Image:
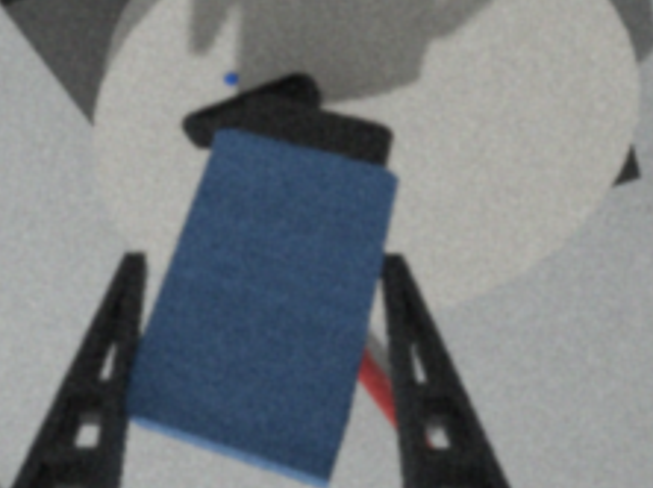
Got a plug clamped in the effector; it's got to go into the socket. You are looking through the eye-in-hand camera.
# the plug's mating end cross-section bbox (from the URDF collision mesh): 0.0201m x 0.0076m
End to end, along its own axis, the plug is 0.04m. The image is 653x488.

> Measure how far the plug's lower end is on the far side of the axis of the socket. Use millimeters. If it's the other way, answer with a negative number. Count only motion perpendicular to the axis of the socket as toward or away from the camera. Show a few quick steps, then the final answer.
Tip at (320, 120), socket at (251, 112)
Gap along the axis ≈ 4.2 mm
Pushed straight in, it lands at (316, 100)
Its miss has a component of 4.6 px to the near side
Scale that way ≈ 5.51 px/mm
Offset = 4.6 / 5.51 = 0.8 mm
Answer: -0.8

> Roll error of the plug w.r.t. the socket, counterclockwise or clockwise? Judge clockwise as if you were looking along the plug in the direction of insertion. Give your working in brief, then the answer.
Across its tip, its midline runs from (249, 102) to (393, 138)
Matched to the socket, that would run from (257, 118) to (390, 122)
So it's rolled about 25° clockwise
Answer: clockwise

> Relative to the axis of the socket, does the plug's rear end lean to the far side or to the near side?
far side
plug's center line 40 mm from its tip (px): (226, 447)
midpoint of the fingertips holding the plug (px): (264, 261)
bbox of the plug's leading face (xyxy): [247, 88, 396, 151]
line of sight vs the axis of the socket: 40°
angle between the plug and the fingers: 23°
